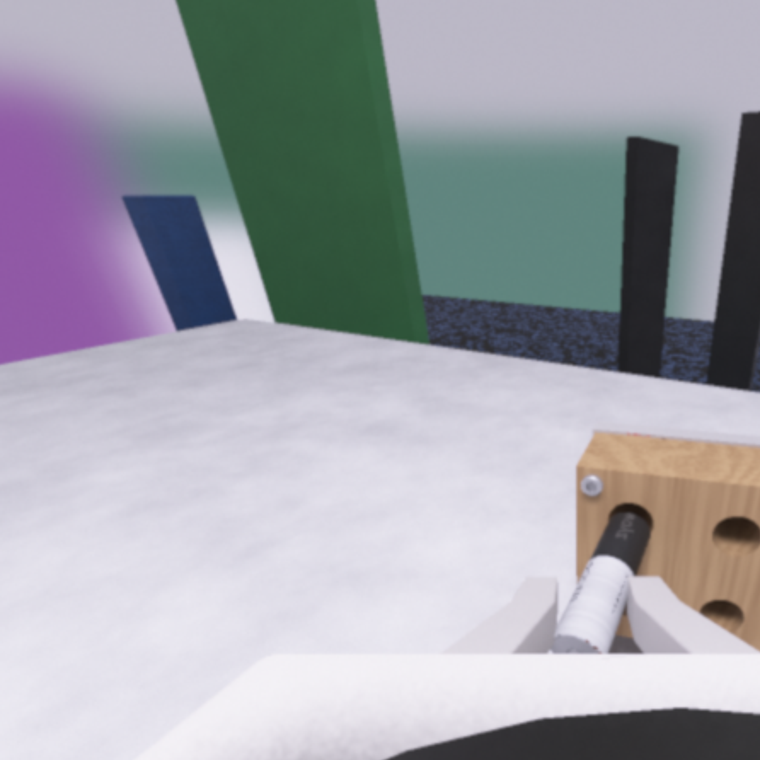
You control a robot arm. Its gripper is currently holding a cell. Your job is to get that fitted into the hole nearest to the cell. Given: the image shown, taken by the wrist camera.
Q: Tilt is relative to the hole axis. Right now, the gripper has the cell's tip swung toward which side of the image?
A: Right
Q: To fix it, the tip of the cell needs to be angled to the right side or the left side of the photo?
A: It needs to be angled to the left side.
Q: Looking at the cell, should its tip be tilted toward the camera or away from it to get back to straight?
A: away
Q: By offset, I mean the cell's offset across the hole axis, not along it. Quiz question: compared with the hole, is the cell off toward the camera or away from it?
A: Away from it
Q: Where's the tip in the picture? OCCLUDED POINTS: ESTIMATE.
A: x=629, y=530
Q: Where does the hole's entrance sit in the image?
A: x=630, y=522
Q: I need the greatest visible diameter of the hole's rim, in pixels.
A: 46
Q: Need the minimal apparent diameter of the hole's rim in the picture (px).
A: 38
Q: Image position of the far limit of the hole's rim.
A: x=625, y=540
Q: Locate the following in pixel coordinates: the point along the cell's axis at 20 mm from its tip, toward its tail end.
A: x=611, y=572
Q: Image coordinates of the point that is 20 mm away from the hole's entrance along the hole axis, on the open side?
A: x=619, y=559
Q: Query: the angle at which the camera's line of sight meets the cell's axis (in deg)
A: 41
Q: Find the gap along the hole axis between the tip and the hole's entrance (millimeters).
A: 2.0
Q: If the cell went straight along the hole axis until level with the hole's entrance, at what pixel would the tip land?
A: x=630, y=526
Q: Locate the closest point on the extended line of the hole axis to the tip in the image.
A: x=629, y=525
